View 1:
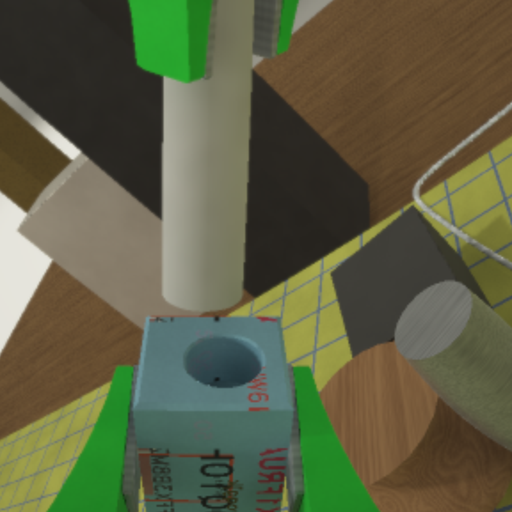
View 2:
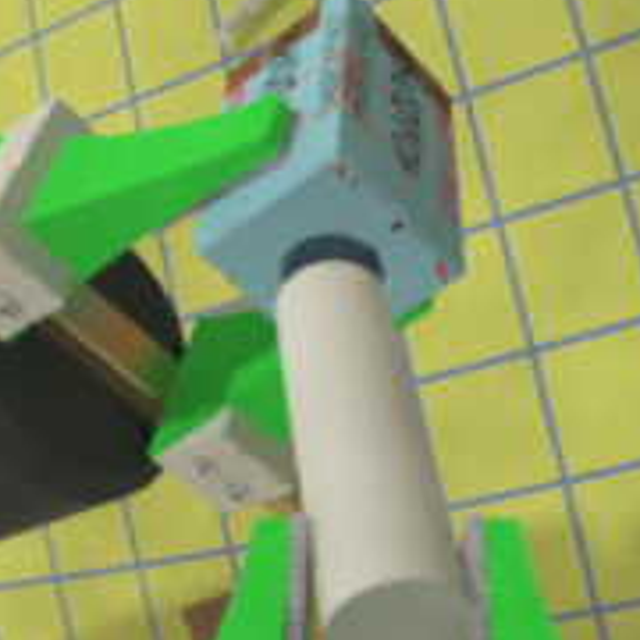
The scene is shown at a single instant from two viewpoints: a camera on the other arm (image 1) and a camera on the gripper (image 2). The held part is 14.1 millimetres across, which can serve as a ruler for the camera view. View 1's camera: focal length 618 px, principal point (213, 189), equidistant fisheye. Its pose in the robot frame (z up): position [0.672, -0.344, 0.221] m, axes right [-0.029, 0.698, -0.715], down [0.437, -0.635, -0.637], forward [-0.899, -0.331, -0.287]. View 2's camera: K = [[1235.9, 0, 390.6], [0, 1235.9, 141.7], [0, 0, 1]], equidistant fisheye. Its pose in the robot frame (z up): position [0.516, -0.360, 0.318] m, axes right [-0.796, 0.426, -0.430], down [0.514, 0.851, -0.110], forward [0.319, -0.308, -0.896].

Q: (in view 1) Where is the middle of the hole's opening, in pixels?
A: (224, 359)

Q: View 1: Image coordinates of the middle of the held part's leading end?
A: (202, 293)

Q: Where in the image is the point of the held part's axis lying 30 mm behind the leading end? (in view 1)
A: (206, 125)

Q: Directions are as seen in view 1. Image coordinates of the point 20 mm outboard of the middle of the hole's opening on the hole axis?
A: (225, 269)

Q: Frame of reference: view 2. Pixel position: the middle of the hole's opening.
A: (333, 277)

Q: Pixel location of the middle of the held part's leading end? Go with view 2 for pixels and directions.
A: (331, 308)

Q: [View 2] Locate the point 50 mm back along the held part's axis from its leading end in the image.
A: (393, 602)

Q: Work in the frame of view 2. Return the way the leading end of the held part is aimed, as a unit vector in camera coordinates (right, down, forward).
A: [-0.16, -0.45, 0.88]

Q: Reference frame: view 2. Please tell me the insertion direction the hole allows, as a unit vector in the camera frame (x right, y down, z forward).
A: [0.00, -0.53, 0.85]

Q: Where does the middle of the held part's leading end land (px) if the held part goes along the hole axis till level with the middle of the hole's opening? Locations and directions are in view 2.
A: (334, 247)

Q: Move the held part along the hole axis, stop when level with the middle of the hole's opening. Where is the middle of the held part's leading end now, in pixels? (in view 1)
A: (203, 347)

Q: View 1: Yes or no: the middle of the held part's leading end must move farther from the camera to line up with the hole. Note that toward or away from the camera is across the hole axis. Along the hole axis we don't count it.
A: no

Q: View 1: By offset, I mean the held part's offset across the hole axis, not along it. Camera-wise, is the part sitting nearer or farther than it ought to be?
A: farther

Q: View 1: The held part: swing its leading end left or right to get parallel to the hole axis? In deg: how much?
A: right, 1°

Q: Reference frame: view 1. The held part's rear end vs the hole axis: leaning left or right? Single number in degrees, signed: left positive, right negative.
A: -1

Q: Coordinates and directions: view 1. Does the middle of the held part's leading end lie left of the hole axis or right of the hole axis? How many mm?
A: left, 3.9 mm

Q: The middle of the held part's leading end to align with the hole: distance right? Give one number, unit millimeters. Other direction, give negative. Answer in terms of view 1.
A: 3.9

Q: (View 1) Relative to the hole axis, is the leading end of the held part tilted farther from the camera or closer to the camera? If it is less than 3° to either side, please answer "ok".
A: closer

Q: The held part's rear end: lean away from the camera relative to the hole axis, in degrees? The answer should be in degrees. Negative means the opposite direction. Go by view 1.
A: 10
